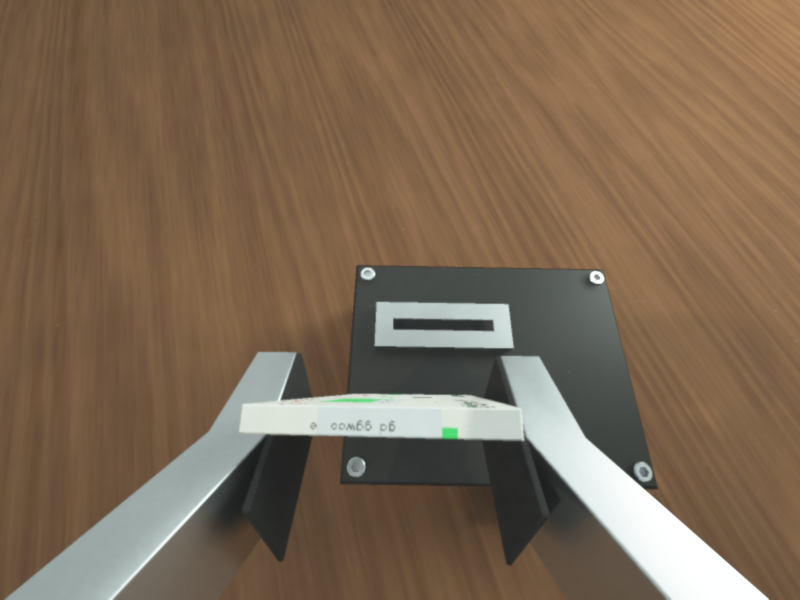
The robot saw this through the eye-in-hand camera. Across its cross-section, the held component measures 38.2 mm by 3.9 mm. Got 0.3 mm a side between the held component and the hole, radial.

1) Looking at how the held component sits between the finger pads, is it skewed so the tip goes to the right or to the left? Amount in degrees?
right, 6.5 degrees
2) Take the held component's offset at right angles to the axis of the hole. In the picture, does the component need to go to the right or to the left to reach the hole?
It needs to go to the right.
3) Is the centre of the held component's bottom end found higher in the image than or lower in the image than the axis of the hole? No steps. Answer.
lower
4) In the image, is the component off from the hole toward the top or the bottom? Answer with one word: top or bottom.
bottom
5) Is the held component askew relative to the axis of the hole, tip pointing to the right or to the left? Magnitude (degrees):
right, 6.6 degrees
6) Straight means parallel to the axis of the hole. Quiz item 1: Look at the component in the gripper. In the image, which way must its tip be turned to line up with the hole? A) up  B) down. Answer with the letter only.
B
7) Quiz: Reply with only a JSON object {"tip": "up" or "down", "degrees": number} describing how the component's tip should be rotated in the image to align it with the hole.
{"tip": "down", "degrees": 7.6}
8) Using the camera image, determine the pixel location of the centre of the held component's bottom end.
(411, 400)
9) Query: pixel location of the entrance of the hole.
(443, 324)
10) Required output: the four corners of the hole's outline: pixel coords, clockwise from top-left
(393, 318), (493, 319), (494, 330), (392, 329)
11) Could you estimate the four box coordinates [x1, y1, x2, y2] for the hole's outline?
[392, 318, 494, 330]
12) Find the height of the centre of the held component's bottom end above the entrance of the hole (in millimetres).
7 mm
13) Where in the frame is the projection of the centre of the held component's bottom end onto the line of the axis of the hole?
(445, 318)
